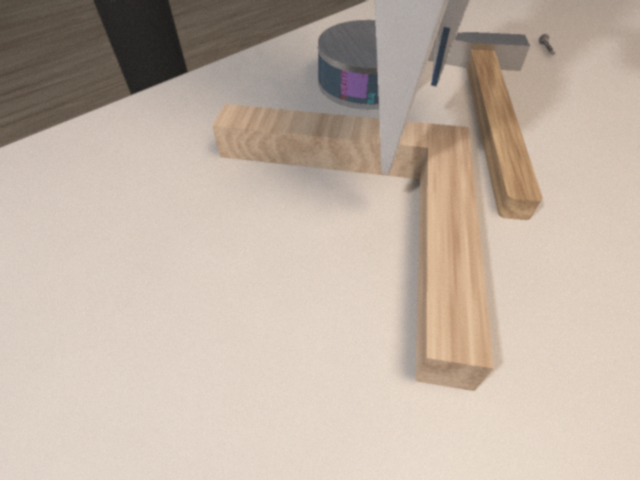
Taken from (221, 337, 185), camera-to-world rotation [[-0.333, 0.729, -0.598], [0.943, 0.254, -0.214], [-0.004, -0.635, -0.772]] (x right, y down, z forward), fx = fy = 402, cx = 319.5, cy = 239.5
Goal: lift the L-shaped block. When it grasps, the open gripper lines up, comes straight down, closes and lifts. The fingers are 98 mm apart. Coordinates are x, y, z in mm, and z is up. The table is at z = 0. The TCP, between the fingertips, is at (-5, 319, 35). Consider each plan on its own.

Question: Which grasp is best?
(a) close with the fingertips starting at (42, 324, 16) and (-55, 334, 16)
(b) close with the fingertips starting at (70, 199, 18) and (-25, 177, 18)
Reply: (a)
